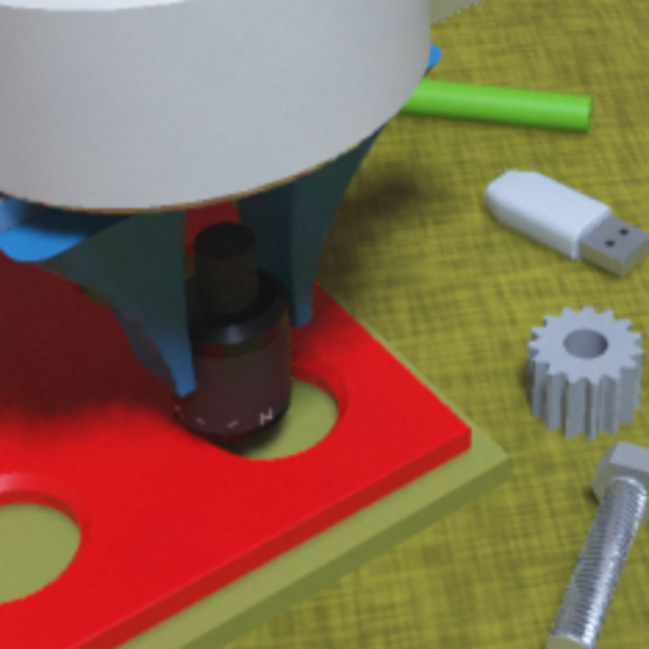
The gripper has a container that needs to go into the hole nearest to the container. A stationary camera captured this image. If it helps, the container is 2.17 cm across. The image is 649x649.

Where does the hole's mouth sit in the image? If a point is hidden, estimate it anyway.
(271, 402)
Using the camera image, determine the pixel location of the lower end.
(233, 407)
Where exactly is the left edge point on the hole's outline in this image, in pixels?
(203, 410)
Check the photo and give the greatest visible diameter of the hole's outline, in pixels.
136
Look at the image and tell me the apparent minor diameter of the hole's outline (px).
92
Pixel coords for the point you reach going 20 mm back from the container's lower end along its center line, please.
(228, 322)
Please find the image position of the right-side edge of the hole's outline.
(338, 394)
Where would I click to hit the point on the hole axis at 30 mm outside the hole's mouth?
(265, 273)
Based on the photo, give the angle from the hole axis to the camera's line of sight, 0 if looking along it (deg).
48
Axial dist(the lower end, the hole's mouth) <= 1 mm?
Yes
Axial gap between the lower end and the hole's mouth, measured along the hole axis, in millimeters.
0.1 mm
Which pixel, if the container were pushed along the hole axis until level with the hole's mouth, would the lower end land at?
(233, 408)
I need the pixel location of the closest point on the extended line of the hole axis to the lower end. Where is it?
(271, 401)
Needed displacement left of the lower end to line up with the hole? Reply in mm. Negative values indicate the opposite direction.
-6.9
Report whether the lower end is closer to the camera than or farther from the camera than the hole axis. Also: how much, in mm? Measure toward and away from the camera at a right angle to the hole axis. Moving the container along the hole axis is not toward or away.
0.5 mm closer
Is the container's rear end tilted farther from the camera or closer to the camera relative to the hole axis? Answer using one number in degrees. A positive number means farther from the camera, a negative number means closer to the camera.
0
